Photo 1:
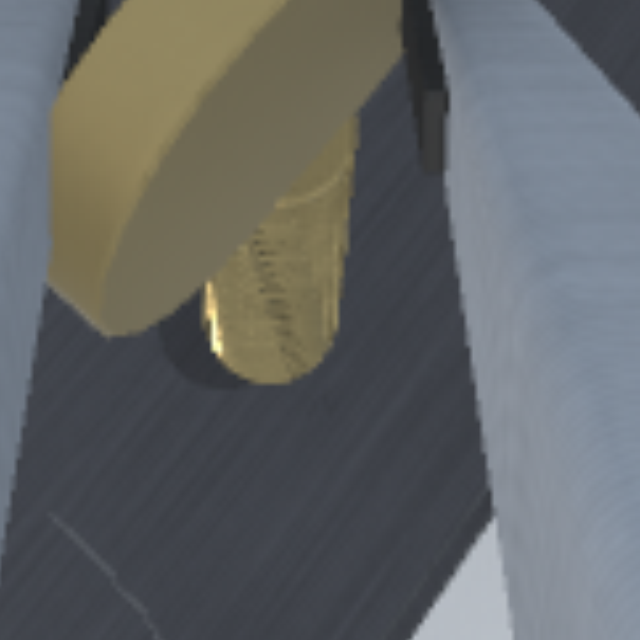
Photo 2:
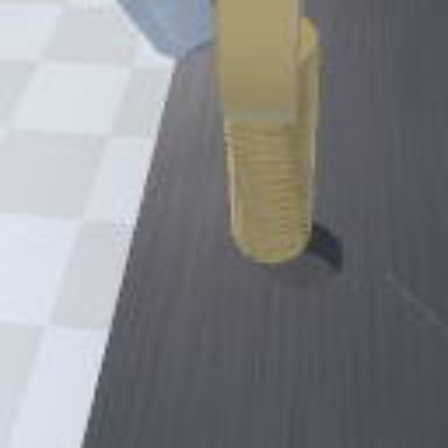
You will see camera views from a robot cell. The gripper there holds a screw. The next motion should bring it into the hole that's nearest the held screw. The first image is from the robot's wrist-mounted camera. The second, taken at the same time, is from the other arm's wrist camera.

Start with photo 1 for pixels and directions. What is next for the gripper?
Tilt the screw's top 3° left and 2° toward the camera, pivoting on its leading end. Shift the screw 3.4 mm left and 2.3 mm away from the camera. Then guide it straight in.

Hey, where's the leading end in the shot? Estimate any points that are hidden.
[271, 317]

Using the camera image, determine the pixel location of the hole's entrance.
[225, 316]

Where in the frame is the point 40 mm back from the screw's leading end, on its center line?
[278, 68]

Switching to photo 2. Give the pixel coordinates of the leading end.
[271, 230]

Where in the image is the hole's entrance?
[302, 253]

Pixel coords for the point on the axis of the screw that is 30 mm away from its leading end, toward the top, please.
[270, 54]

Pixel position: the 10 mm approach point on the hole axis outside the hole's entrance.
[304, 201]

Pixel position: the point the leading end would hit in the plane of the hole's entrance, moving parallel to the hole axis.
[271, 258]

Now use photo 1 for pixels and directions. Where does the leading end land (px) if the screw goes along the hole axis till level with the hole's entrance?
[273, 338]

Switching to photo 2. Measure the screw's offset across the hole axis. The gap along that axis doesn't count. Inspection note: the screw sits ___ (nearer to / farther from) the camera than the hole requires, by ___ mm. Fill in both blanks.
Nearer to, 1.0 mm
